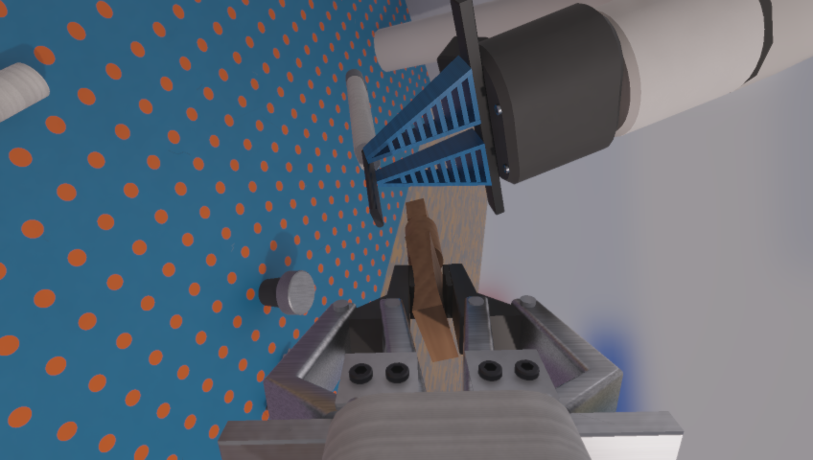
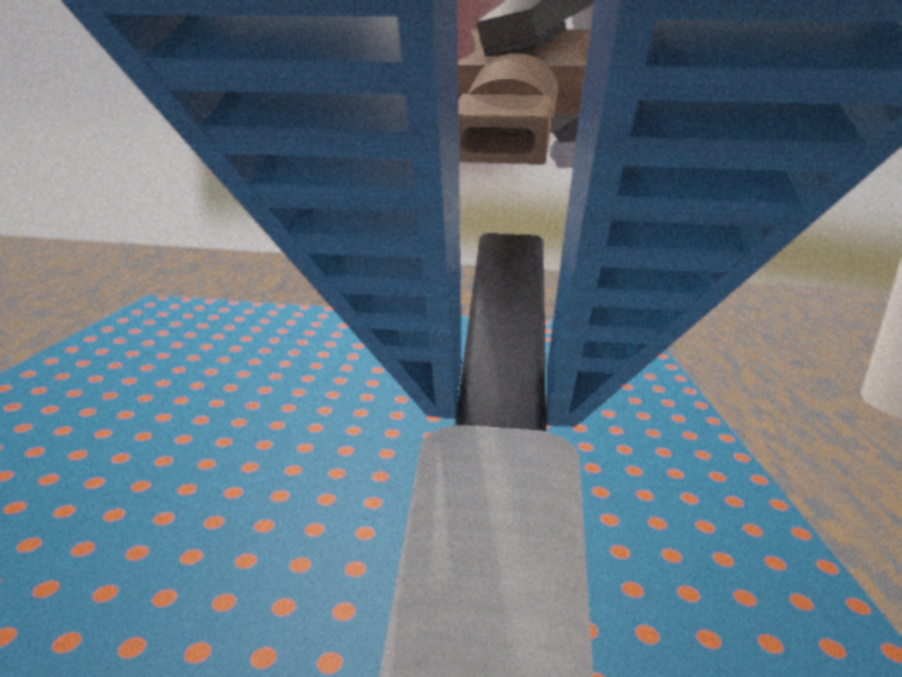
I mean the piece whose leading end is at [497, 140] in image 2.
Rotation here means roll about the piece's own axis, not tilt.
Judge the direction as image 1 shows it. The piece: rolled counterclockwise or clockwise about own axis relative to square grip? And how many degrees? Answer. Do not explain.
counterclockwise, 13.2°

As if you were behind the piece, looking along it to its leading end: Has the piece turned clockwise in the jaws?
no

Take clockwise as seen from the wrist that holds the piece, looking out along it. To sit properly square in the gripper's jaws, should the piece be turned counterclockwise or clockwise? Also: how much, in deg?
clockwise, 13.2°

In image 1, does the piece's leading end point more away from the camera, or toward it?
away

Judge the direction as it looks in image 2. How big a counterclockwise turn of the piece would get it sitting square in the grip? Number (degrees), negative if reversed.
13.2
